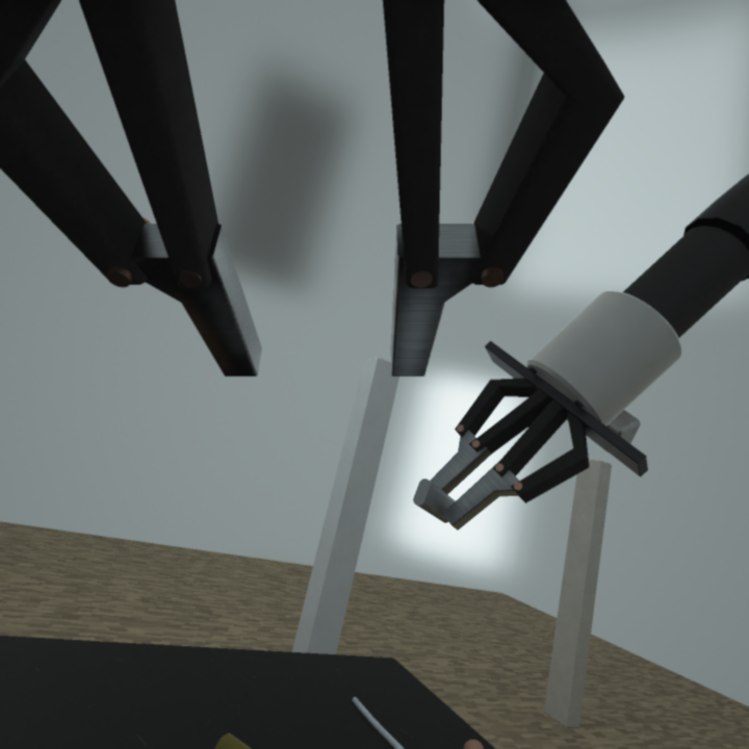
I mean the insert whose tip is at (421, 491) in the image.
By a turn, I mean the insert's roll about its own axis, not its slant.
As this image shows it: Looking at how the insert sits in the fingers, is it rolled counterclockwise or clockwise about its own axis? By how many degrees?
counterclockwise, 29 degrees
